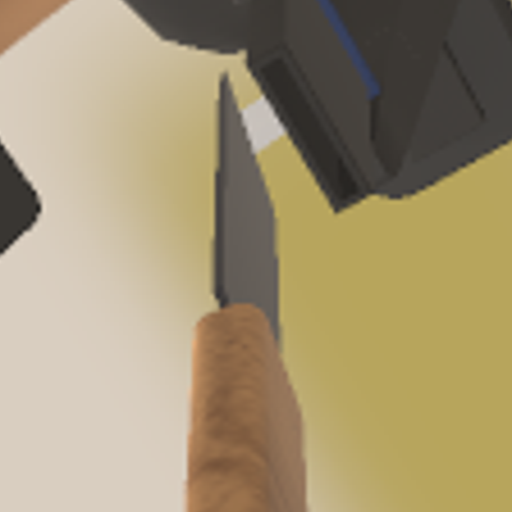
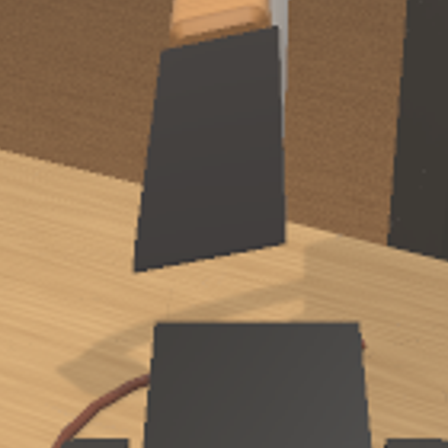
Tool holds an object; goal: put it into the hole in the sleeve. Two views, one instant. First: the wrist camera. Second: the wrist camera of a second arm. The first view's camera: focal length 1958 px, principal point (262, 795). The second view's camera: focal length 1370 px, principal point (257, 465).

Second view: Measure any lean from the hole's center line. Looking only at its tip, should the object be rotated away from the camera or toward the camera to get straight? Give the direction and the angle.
Away from the camera, 2°
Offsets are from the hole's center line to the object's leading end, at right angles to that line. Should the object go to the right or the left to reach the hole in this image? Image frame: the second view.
The right
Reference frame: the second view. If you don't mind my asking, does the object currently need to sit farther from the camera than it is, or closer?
farther
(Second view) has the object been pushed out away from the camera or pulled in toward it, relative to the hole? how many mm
pulled in toward the camera, 6 mm
